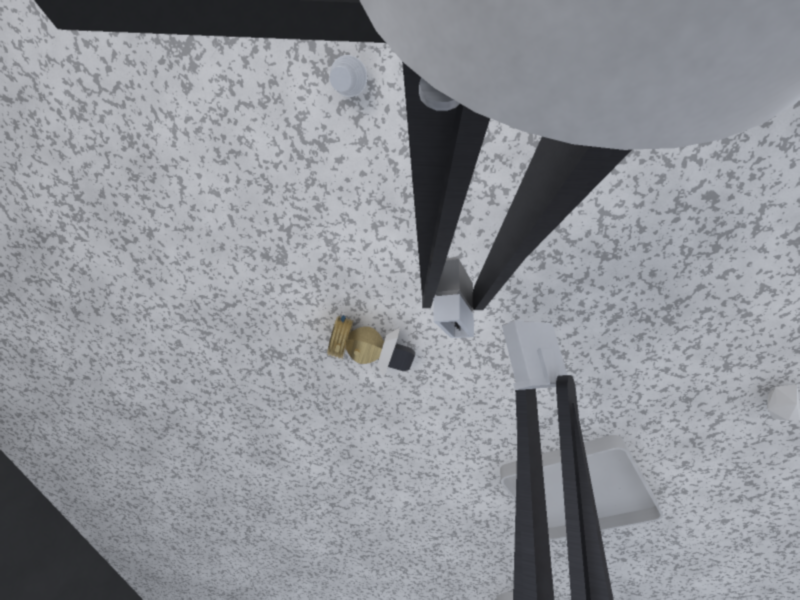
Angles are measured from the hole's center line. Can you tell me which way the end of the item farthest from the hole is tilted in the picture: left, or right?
Right
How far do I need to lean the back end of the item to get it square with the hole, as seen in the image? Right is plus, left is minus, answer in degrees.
-11.1°
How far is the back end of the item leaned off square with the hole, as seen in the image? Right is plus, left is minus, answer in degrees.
11.1°
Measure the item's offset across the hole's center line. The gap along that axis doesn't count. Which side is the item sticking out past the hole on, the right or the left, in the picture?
right
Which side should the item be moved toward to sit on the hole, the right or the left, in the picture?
left
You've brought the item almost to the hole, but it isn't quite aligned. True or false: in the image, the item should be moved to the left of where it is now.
True
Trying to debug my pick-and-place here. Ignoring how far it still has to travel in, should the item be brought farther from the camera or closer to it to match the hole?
Farther
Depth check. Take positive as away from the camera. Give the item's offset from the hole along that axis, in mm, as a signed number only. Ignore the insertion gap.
-12.5
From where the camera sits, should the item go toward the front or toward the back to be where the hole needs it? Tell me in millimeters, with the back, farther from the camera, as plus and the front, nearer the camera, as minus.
+12.5 mm
